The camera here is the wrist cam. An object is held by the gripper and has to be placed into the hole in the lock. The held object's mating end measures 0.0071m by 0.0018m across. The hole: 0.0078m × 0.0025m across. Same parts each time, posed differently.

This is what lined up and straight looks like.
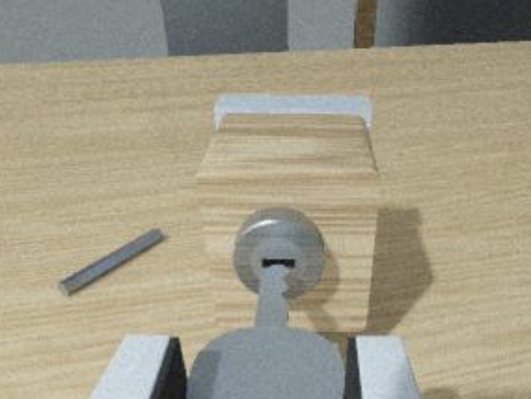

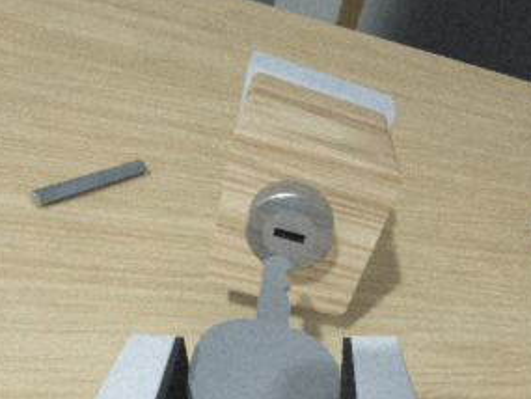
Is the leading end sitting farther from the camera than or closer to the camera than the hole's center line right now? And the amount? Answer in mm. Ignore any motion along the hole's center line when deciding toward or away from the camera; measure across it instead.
0.1 mm closer
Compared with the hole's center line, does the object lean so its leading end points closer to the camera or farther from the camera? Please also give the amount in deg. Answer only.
0.6° closer
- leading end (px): [280, 259]
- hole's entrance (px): [289, 235]
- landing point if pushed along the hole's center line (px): [282, 234]

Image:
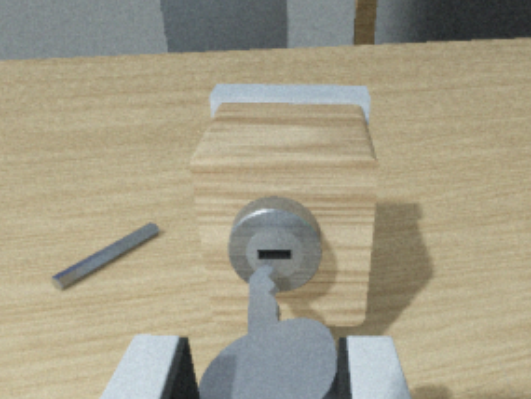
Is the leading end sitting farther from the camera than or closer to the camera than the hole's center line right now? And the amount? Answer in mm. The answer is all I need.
3.6 mm farther
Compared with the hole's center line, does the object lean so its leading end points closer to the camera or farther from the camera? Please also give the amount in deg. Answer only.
1.0° farther
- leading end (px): [264, 269]
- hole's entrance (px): [274, 254]
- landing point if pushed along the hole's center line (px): [264, 266]

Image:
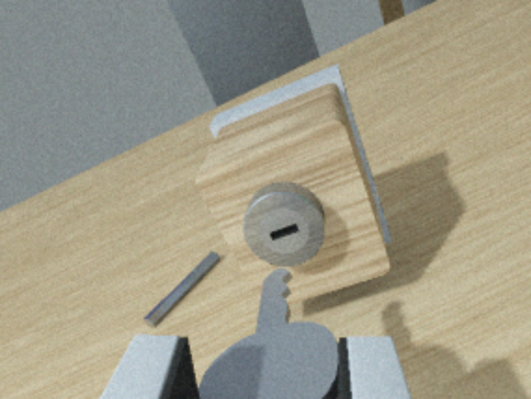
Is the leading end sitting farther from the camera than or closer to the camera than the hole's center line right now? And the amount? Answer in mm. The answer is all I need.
0.0 mm
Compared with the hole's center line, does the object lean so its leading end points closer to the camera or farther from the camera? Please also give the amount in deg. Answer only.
0.3° farther
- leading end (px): [280, 271]
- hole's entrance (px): [284, 231]
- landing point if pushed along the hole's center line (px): [284, 231]

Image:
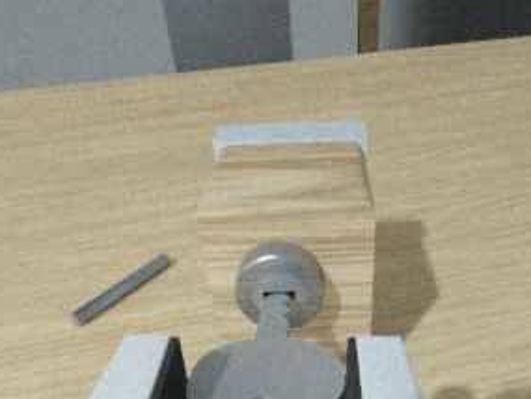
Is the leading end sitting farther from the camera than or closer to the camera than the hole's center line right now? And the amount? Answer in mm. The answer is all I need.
0.1 mm farther
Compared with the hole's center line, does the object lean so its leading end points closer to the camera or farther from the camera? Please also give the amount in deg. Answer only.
11.2° farther
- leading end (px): [279, 297]
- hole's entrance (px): [279, 295]
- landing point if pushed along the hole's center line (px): [279, 296]

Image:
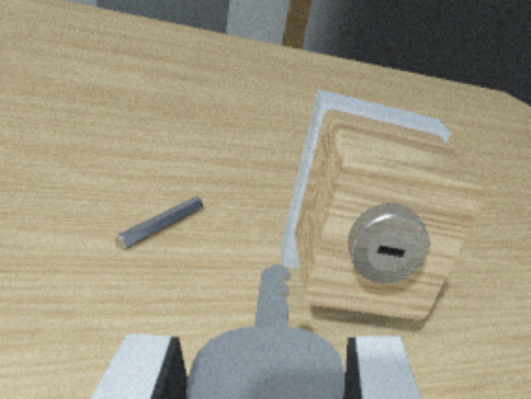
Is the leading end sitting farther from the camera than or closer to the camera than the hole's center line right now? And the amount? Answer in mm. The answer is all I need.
15.7 mm closer
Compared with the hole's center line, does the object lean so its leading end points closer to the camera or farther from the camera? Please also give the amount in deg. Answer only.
2.5° farther
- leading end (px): [278, 268]
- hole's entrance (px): [391, 251]
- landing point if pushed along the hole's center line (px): [274, 231]
